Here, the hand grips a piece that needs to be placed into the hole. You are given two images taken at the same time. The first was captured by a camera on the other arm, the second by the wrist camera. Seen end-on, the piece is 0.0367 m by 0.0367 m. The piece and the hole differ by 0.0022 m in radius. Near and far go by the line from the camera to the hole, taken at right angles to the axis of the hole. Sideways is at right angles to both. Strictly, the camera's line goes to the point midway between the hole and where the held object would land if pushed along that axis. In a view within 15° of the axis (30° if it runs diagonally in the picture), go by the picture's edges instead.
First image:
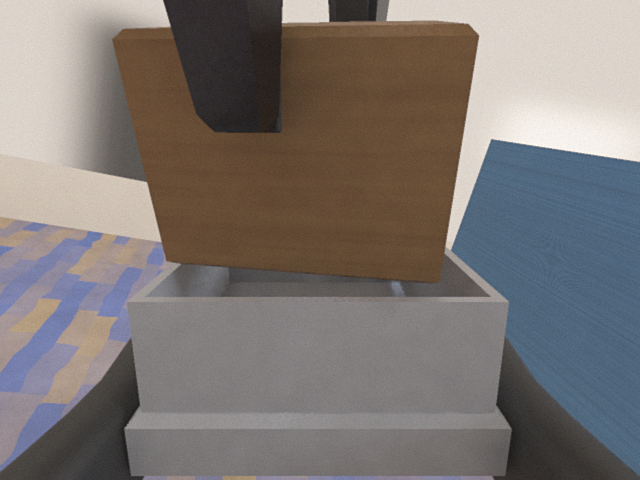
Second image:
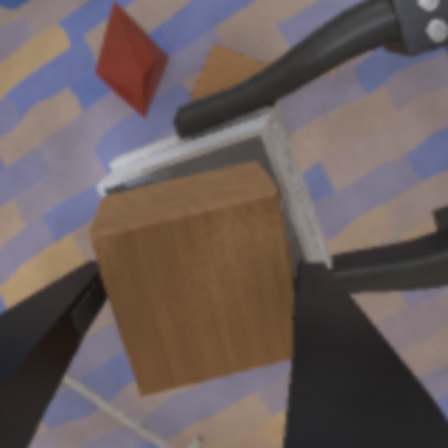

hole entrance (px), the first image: [318, 249]
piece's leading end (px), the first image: [318, 216]
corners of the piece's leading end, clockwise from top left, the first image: [252, 177], [416, 184], [430, 283], [177, 263]
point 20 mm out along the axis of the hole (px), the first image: [318, 126]
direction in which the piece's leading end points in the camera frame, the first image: [0.02, 0.87, 0.49]
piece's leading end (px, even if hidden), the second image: [196, 251]
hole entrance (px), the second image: [210, 239]
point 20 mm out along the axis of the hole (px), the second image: [194, 275]
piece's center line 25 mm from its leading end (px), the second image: [203, 292]
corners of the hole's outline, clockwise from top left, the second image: [103, 189], [260, 134], [317, 289], [168, 331]
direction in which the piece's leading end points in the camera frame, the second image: [-0.26, -0.33, 0.91]
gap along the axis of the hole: 5.1 mm
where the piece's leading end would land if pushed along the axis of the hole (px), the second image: [199, 243]
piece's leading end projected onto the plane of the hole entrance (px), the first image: [318, 244]
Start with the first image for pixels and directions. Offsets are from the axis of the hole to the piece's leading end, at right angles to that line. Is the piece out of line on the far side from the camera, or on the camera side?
On the far side from the camera, 2.8 mm.
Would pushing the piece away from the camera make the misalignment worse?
Yes
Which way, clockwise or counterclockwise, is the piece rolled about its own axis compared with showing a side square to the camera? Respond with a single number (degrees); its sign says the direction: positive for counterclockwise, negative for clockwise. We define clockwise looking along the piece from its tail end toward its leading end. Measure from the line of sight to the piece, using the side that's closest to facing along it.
-10
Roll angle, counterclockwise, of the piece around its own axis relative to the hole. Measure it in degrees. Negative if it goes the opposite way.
-9
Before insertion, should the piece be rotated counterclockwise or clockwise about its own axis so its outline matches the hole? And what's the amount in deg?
counterclockwise, 9°
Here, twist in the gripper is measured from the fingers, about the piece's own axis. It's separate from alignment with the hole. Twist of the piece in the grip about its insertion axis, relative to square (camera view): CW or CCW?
CCW
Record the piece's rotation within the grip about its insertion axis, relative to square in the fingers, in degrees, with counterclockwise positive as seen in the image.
+9°
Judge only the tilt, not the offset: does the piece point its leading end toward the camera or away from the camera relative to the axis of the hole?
away
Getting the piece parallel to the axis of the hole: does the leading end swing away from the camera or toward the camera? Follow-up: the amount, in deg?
toward, 15°
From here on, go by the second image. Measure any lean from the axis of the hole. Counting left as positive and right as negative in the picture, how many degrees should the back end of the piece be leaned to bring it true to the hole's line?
11°
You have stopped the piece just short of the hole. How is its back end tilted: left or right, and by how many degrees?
Right, 11°
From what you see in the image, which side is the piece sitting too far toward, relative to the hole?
The left
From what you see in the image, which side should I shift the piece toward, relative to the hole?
The right
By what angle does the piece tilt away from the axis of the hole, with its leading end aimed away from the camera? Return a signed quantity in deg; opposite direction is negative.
10
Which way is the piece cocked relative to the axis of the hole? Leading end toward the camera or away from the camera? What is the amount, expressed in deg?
away, 10°
